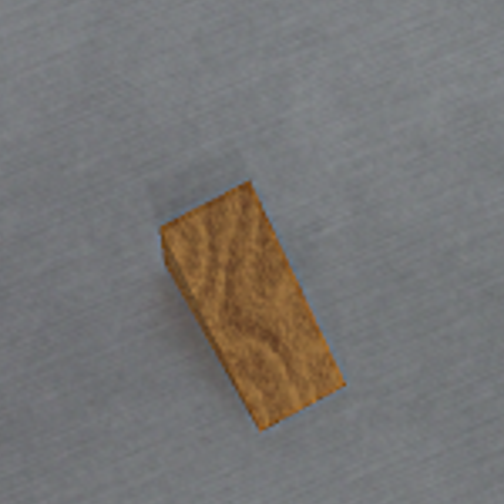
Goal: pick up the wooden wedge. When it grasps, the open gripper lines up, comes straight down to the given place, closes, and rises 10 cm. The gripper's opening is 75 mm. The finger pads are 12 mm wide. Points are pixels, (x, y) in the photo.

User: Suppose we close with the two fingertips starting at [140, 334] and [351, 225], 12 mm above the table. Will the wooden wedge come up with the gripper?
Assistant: Yes
